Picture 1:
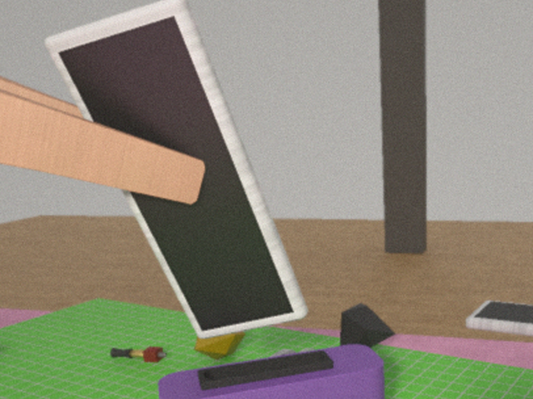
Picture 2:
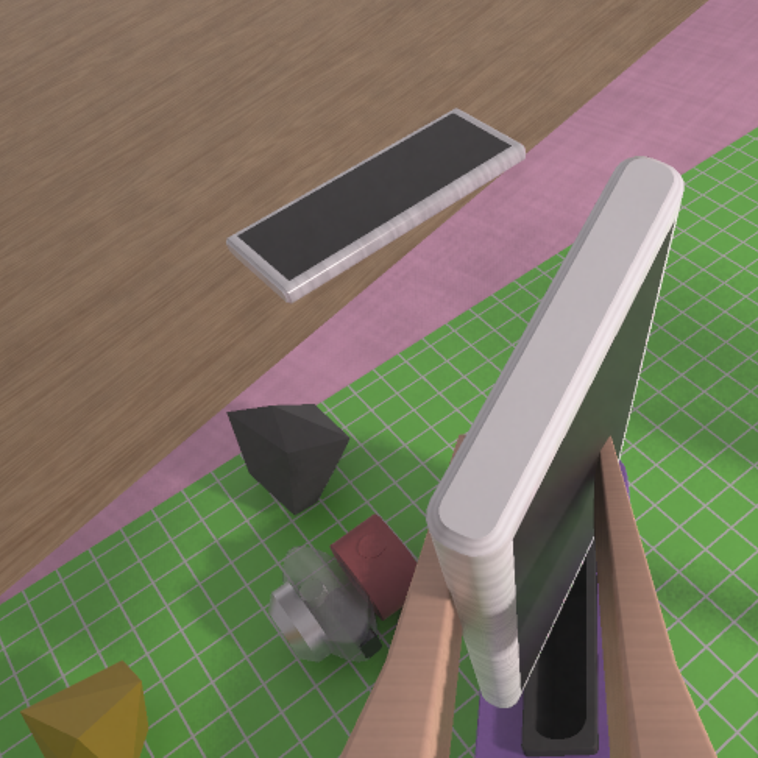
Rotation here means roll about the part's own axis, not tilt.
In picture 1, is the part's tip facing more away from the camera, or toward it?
Away
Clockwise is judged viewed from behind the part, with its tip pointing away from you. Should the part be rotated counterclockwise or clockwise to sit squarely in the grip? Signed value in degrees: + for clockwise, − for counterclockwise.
-25
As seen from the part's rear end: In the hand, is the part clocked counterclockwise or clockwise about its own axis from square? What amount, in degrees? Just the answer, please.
25° clockwise
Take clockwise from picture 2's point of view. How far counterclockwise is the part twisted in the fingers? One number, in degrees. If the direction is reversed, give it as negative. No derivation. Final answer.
-25
